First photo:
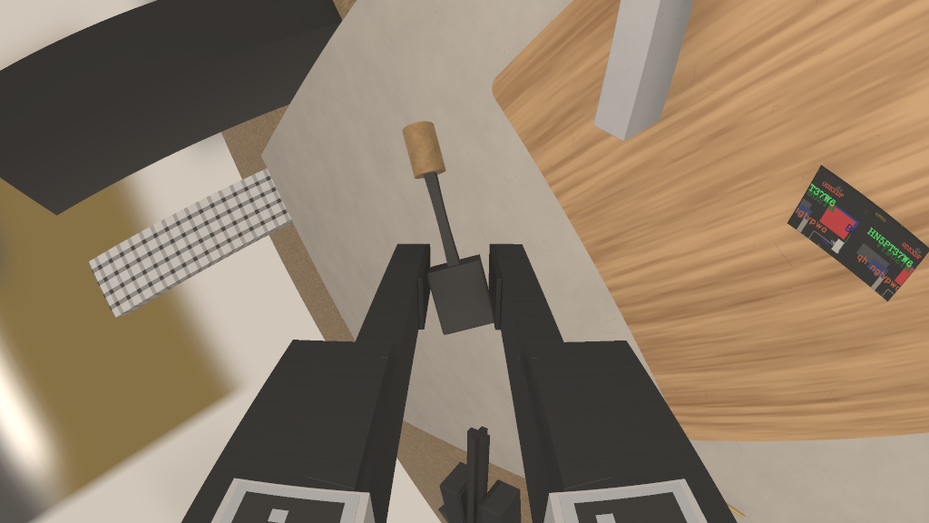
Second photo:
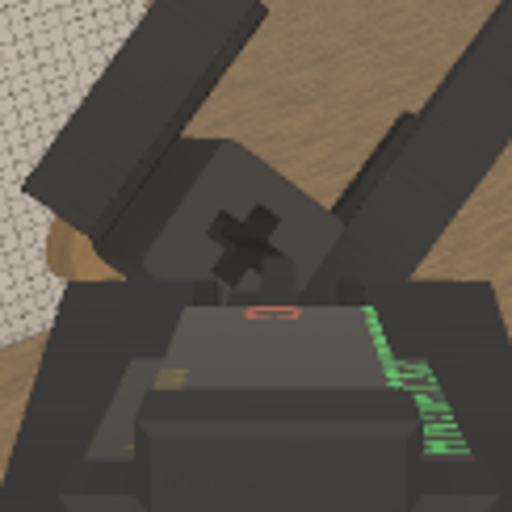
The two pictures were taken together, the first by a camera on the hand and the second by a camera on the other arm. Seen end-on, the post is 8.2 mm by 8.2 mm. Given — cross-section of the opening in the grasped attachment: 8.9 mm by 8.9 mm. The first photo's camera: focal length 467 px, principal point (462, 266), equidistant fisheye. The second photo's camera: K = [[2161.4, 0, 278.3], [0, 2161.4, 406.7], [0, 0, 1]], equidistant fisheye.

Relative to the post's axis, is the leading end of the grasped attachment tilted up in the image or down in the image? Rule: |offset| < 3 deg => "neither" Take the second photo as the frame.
neither
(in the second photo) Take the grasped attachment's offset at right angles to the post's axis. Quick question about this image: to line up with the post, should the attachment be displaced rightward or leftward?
It should be displaced rightward.
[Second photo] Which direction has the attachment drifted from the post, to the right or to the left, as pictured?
It has drifted to the left.
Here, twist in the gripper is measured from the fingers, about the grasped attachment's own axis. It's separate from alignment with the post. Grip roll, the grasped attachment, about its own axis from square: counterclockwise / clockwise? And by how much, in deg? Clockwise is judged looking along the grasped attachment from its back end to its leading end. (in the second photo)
Clockwise, 2 deg
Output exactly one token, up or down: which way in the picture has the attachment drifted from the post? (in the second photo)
up
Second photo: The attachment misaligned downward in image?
No
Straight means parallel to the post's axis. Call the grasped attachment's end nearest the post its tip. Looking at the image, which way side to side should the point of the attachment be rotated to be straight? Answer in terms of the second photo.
Left
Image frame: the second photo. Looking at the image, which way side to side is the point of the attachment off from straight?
Right
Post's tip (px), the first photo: (478, 433)
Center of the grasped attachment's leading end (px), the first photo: (469, 322)
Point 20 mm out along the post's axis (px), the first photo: (479, 388)
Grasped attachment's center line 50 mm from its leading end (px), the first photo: (428, 168)
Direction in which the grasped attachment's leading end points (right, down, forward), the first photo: [0.26, 0.96, 0.12]
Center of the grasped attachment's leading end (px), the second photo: (246, 245)
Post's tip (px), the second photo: (278, 307)
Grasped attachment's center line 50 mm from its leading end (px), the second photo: (121, 221)
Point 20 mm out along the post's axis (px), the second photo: (278, 283)
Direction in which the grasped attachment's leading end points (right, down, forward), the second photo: [0.33, 0.13, -0.93]
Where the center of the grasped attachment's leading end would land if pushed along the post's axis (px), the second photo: (238, 290)
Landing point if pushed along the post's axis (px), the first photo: (468, 431)
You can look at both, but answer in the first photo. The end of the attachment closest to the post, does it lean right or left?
It leans right.
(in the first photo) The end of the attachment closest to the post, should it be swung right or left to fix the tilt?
It should be swung left.
